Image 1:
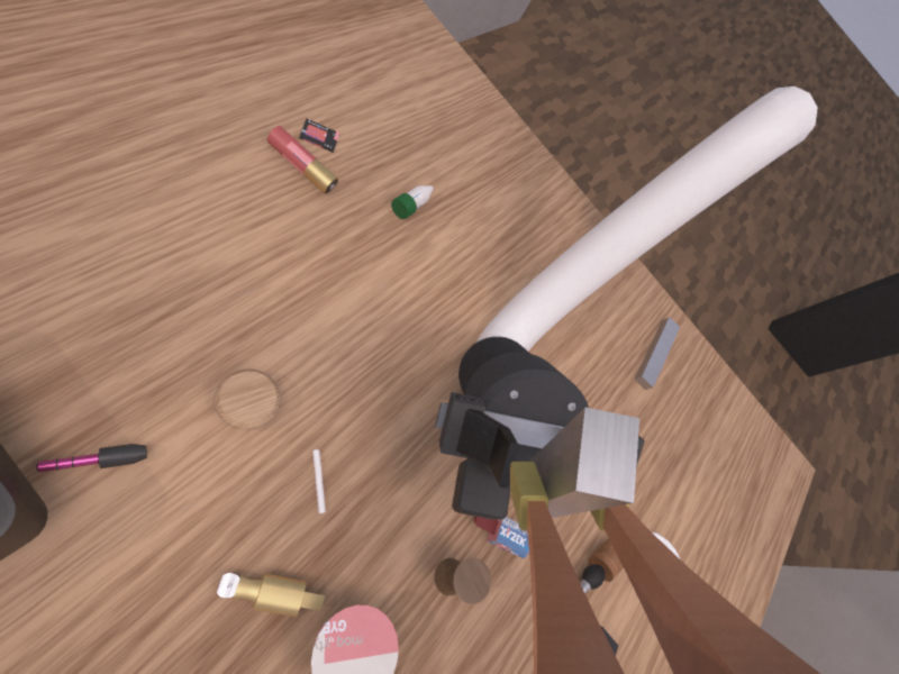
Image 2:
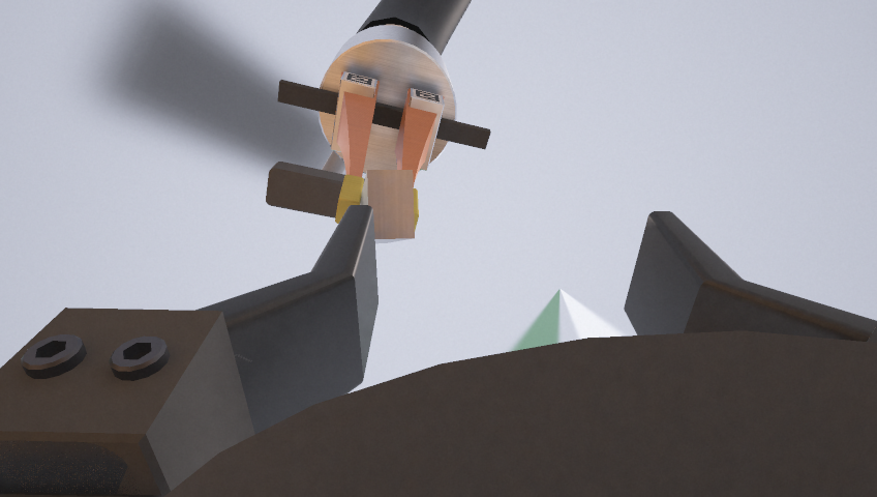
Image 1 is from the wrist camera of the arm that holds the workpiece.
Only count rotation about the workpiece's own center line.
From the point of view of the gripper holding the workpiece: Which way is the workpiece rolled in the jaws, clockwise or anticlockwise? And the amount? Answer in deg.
Clockwise, 12.0 deg

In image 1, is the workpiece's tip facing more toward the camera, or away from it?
Away
